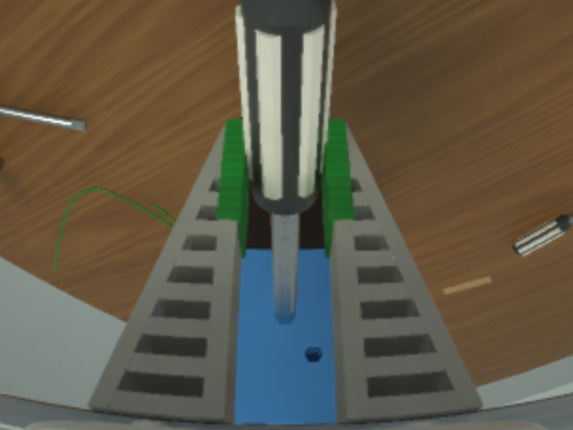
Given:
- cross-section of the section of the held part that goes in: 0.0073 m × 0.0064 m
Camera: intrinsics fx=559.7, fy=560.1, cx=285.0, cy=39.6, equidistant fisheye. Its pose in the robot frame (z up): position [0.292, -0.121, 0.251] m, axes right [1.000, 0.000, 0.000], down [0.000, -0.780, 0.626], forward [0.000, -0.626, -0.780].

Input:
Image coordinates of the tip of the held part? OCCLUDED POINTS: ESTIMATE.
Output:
(284, 316)
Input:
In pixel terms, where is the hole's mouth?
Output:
(313, 353)
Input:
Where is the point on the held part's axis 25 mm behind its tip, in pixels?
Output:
(285, 286)
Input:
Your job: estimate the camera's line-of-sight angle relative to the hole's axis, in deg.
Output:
19
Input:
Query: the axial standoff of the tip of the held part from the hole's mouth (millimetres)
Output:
35
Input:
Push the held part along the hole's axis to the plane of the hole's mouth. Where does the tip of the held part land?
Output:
(285, 349)
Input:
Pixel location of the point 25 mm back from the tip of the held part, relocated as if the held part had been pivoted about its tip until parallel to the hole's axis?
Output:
(284, 286)
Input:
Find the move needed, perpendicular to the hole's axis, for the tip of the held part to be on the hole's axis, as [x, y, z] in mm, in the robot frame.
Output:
[11.3, 0.0, 1.8]
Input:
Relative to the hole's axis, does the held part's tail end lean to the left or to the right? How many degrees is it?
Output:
0 degrees
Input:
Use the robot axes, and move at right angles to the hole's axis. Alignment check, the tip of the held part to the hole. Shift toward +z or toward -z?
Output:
+z
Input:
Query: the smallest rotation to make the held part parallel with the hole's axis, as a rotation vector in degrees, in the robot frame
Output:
[0, 0, 0]
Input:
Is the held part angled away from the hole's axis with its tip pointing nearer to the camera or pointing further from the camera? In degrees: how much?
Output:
0 degrees
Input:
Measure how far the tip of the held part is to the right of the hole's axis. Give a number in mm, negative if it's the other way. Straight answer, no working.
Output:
-11
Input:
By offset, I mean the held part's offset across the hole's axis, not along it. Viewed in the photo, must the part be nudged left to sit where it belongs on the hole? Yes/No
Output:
No
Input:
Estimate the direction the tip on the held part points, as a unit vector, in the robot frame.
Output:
[0.00, -1.00, 0.00]
